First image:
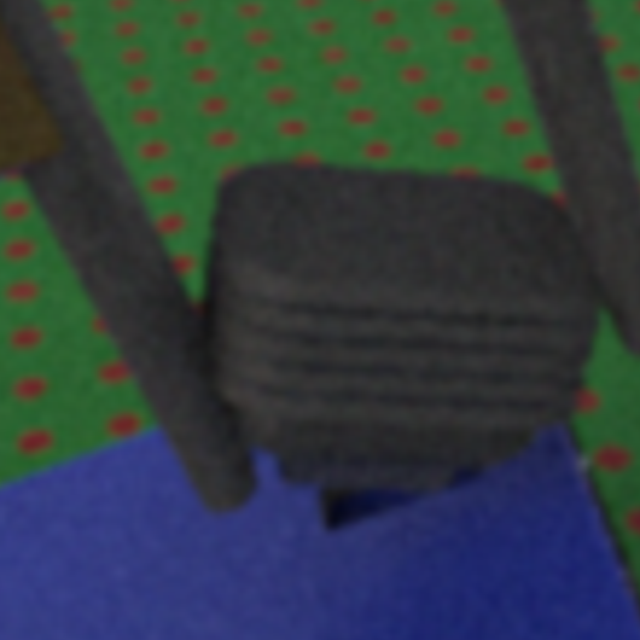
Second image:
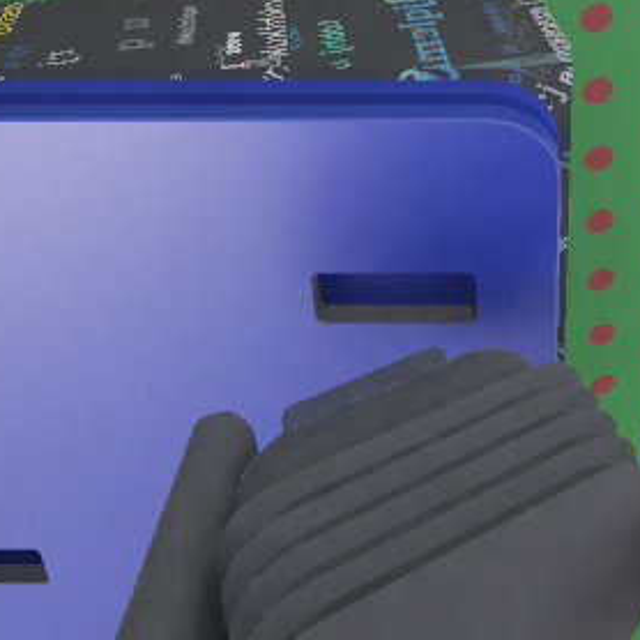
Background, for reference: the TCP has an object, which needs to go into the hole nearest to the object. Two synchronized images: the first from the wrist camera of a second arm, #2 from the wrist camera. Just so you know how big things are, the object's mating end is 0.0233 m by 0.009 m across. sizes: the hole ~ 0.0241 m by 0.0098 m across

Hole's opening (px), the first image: [399, 482]
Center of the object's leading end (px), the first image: [360, 468]
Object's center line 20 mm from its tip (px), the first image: [386, 345]
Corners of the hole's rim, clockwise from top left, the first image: [314, 488], [472, 430], [487, 475], [324, 534]
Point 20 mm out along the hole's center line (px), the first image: [353, 379]
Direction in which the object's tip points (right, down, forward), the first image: [-0.15, 0.84, 0.52]
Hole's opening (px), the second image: [394, 298]
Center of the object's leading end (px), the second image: [364, 398]
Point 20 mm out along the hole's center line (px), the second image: [374, 417]
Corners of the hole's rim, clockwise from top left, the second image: [310, 272], [475, 272], [477, 323], [316, 323]
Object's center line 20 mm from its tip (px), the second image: [421, 518]
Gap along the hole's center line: 11 mm
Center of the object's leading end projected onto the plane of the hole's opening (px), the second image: [376, 334]
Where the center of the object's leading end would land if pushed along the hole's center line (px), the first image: [386, 524]
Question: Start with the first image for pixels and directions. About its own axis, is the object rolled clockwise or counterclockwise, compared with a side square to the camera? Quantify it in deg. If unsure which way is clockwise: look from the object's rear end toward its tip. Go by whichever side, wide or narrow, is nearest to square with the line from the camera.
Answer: 16° counterclockwise
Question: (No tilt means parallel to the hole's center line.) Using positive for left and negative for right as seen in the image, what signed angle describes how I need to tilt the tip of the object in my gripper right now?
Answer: -29°
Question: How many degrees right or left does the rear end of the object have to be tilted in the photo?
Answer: 29° left.
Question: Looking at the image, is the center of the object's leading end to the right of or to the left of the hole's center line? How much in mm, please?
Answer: 4 mm left
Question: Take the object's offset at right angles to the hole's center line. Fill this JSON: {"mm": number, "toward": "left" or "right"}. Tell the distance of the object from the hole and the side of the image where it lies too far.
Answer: {"mm": 4, "toward": "left"}
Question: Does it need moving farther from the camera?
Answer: Yes.
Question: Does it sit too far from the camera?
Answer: No.
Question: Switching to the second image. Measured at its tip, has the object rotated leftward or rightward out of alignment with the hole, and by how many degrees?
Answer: Leftward, 28°
